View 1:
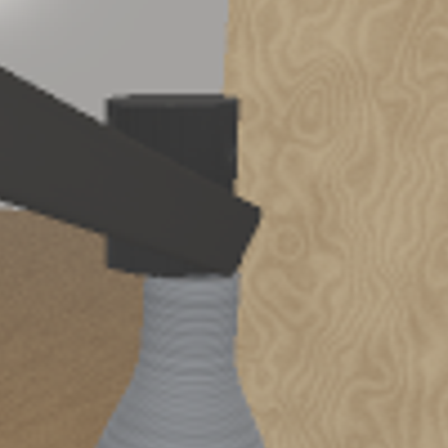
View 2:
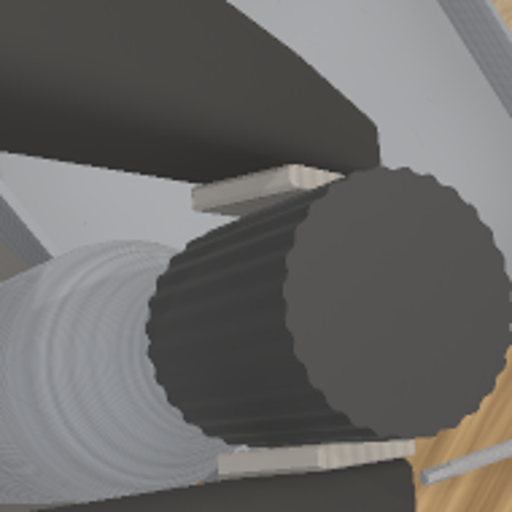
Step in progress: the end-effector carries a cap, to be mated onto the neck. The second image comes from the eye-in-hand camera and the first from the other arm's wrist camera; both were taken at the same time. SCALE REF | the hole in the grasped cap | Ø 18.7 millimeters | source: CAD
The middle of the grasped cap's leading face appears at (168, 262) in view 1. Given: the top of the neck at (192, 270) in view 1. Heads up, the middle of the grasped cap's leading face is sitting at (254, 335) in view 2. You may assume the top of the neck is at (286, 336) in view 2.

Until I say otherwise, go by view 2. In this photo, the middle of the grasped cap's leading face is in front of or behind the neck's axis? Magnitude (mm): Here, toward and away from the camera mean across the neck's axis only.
4.7 mm in front
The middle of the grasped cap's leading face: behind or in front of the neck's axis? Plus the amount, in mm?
4.7 mm in front
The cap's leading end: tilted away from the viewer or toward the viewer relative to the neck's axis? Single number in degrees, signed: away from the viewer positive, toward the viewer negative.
2
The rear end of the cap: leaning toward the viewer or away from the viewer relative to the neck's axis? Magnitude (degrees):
2 degrees toward
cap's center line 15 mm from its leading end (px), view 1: (170, 179)
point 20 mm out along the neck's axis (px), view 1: (199, 160)
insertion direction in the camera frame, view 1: [-0.02, 0.94, 0.34]
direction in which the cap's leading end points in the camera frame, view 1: [0.02, 0.93, 0.36]
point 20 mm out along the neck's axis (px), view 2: (392, 312)
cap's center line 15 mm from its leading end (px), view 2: (325, 319)
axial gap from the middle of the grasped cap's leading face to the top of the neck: 1.7 mm
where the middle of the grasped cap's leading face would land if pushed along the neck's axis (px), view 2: (246, 337)
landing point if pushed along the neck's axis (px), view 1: (167, 271)
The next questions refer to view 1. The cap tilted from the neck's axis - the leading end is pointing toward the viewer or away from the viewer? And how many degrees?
1 degree away
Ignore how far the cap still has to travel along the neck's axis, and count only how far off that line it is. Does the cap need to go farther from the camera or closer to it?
Farther from the camera, by 1.5 mm.
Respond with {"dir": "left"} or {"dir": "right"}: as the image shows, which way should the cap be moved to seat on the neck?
{"dir": "right"}
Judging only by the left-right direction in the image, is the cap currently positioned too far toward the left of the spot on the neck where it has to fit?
Yes
